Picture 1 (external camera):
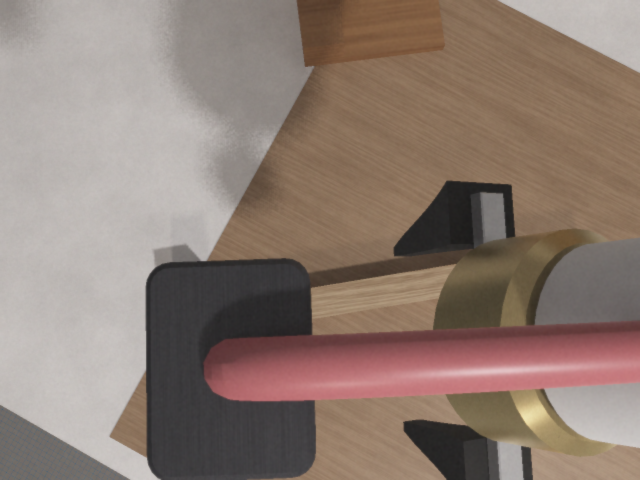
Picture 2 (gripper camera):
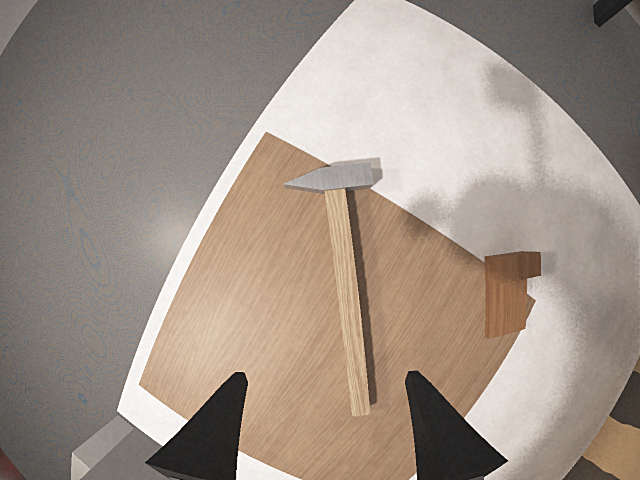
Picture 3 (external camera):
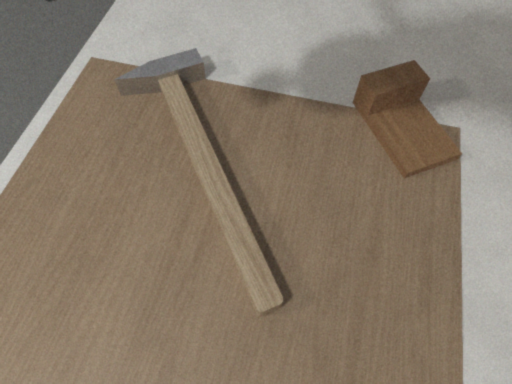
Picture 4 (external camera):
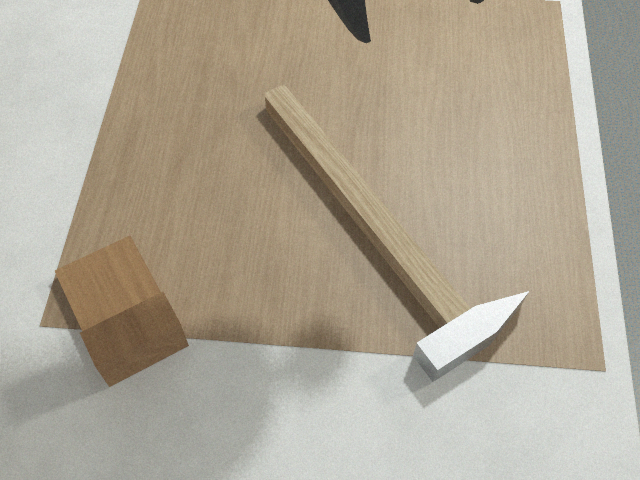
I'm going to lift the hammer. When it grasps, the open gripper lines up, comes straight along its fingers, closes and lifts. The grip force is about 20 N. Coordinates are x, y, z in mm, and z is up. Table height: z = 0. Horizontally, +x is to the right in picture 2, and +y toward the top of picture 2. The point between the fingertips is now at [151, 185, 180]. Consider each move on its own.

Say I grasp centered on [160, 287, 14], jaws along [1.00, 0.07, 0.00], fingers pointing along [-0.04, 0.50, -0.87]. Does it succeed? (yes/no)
yes

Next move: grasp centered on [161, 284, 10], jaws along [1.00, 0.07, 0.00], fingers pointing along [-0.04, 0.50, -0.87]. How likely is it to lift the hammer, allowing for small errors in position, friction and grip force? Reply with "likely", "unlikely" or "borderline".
likely

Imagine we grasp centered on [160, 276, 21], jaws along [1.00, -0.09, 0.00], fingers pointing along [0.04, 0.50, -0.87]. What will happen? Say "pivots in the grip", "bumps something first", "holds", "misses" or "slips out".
misses

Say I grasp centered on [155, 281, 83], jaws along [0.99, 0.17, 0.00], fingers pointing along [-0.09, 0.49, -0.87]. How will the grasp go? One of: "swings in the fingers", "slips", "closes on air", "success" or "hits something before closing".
closes on air

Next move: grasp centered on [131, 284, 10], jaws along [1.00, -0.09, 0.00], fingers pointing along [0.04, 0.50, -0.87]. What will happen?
A finger hits the hammer on the way in.

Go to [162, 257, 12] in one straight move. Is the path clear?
Yes

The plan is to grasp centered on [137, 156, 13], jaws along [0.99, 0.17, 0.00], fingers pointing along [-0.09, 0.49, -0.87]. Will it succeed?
No.

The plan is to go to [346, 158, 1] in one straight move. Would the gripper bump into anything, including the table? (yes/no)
yes

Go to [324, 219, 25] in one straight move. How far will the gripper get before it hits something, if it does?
About 217 mm

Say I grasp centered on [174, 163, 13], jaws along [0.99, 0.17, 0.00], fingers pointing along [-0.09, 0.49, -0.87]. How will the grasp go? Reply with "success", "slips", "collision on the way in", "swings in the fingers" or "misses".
swings in the fingers

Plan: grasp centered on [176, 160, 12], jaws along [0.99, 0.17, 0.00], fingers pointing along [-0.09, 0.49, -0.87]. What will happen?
It swings in the fingers, since they grip too far from its center of mass.
